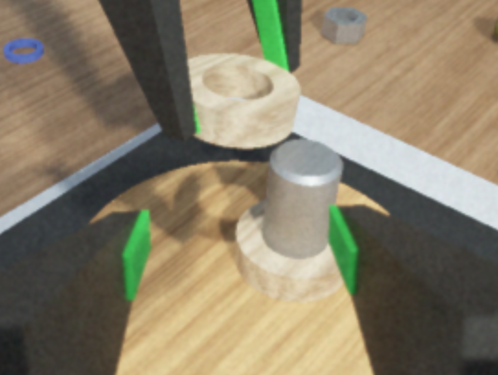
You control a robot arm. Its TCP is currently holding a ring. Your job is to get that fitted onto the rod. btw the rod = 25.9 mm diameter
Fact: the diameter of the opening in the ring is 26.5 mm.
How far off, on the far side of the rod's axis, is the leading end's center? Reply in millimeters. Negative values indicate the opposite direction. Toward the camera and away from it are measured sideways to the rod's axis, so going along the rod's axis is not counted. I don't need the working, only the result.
19
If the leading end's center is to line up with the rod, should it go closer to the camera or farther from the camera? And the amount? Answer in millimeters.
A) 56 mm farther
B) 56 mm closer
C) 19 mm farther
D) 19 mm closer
D
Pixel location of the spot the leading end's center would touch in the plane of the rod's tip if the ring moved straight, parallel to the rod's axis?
[232, 120]
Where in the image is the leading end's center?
[233, 114]
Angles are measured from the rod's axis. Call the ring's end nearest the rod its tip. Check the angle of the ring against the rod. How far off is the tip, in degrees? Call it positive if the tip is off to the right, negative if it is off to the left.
-4°
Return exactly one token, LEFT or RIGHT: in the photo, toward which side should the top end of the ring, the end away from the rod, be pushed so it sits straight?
LEFT
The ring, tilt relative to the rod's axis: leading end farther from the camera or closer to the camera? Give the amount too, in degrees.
5 deg closer
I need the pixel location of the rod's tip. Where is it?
[306, 157]
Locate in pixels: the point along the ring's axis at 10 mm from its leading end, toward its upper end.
[236, 90]
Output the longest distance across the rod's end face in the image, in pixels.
62
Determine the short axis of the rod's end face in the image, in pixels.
37
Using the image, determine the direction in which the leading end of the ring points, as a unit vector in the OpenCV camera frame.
[-0.11, 0.79, 0.60]
